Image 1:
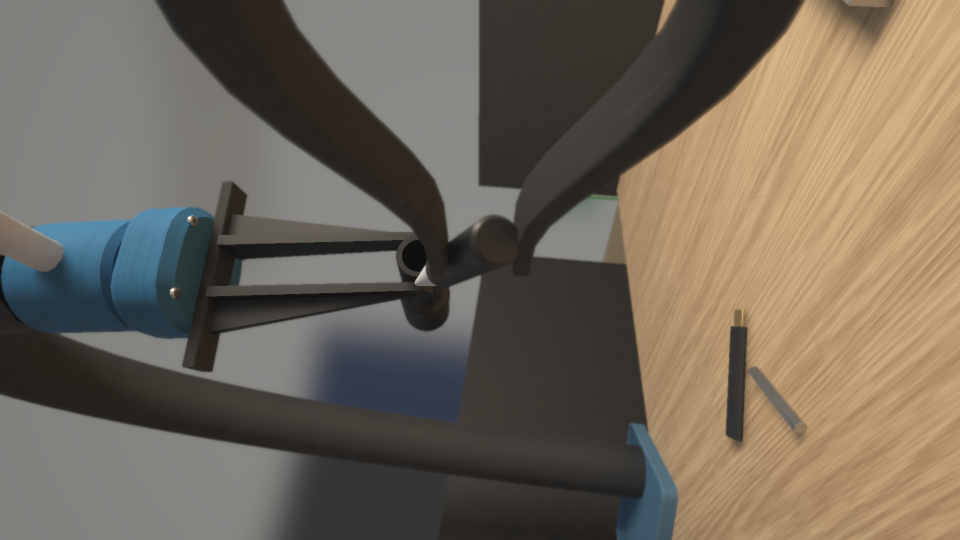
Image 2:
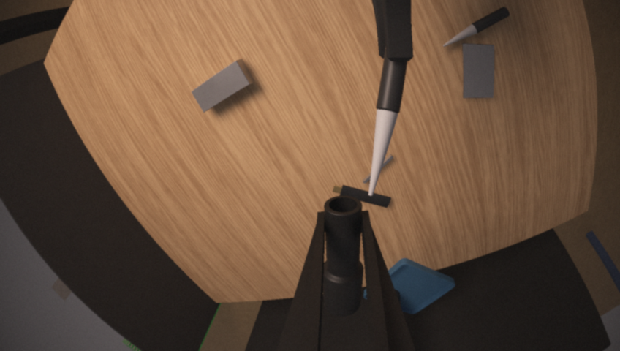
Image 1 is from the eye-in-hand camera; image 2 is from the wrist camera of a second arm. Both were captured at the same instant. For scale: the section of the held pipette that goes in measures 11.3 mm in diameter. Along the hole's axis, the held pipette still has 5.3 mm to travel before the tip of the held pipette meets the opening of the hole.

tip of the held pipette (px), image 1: [417, 283]
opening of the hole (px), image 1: [419, 255]
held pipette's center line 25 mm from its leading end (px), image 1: [430, 275]
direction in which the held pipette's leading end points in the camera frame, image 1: [-0.32, 0.13, 0.94]
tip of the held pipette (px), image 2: [370, 195]
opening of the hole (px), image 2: [343, 204]
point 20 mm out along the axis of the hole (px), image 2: [342, 170]
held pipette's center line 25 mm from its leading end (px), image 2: [380, 148]
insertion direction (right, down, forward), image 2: [0.07, 0.91, 0.42]
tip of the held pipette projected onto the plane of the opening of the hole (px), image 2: [370, 203]
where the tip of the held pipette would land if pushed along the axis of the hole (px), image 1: [418, 287]

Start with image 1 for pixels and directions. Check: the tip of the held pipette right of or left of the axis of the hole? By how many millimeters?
3 mm left

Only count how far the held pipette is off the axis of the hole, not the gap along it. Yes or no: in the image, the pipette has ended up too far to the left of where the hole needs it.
Yes

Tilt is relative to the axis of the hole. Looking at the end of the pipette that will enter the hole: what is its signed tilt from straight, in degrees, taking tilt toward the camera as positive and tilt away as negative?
-16°

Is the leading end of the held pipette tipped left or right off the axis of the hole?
left

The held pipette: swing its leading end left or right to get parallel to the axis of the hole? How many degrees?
12 deg right

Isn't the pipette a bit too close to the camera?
Yes

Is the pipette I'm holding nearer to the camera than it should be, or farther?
It's nearer than it should be.

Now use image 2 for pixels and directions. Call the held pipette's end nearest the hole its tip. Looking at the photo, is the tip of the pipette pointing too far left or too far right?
It's pointing too far left.

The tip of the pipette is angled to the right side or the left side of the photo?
It is angled to the left side.
